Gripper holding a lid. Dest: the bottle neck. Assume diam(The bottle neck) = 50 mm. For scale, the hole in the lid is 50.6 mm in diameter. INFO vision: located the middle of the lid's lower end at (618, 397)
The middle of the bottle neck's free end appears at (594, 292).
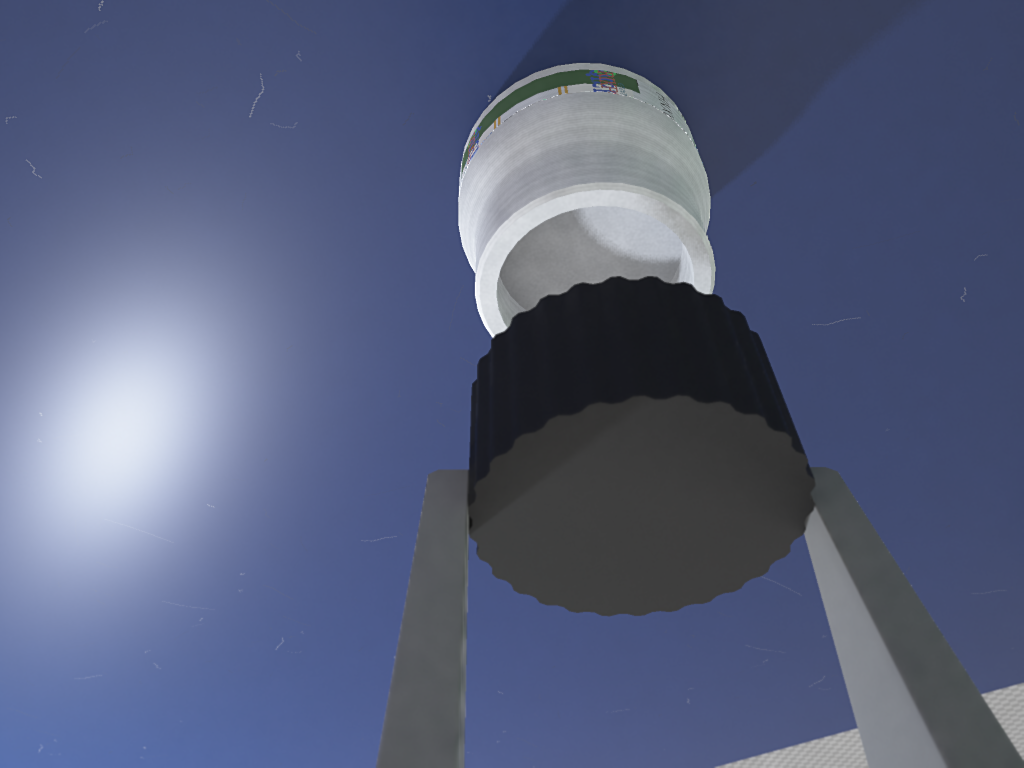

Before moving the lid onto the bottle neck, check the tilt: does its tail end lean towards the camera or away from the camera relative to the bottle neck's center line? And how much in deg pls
1 deg towards
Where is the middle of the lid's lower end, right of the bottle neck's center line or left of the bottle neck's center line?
right
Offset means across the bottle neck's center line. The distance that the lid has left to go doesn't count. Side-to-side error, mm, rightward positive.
1.3 mm
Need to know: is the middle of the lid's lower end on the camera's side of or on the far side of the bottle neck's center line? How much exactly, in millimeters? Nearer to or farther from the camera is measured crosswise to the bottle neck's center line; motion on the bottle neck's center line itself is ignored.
6.2 mm to the far side
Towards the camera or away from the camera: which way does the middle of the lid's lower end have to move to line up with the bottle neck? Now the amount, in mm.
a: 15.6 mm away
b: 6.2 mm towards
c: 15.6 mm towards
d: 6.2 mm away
b
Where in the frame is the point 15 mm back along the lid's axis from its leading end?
(628, 455)
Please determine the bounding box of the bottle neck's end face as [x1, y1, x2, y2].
[480, 190, 710, 376]
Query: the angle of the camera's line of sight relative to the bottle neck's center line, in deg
37
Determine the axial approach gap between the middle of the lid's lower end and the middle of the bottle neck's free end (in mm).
25.5
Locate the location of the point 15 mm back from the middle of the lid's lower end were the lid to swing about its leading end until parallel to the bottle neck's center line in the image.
(628, 457)
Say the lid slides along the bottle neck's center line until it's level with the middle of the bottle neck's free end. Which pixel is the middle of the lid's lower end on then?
(604, 314)
